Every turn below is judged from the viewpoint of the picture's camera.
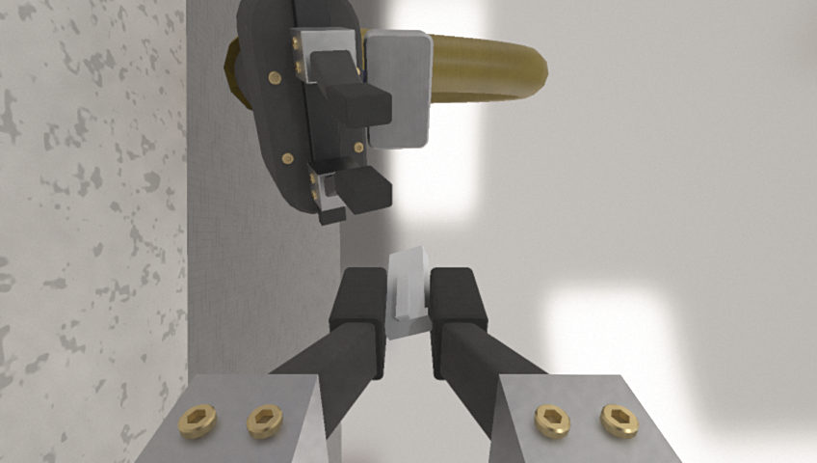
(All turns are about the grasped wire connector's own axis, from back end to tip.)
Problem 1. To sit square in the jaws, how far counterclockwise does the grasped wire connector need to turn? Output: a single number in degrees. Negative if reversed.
-21

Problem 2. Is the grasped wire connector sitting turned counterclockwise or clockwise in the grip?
Counterclockwise
